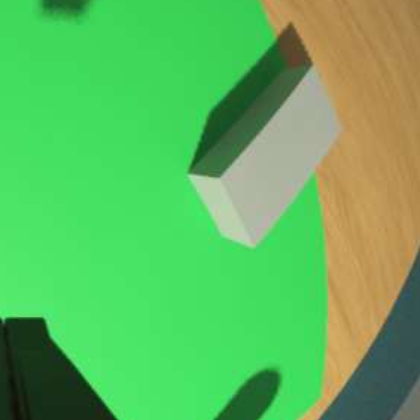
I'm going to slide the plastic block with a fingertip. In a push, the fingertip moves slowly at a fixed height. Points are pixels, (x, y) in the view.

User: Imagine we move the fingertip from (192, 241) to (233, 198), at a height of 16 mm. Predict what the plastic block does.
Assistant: It slides along with almost no turn.
